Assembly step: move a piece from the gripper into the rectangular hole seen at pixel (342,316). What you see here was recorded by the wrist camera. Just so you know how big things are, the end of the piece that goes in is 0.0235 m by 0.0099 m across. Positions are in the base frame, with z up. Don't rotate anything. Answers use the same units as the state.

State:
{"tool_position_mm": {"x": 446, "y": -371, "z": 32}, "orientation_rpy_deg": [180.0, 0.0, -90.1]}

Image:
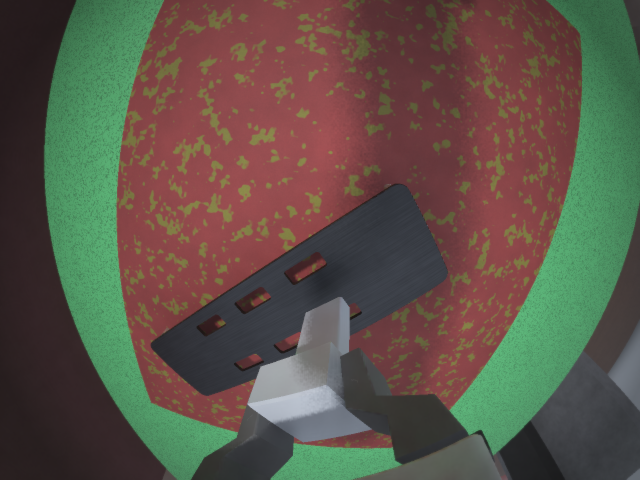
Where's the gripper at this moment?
{"x": 446, "y": -371, "z": 32}

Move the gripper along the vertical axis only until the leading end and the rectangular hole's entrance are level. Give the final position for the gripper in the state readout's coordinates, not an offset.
{"x": 446, "y": -371, "z": 17}

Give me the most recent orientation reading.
[180.0, 0.0, -90.1]
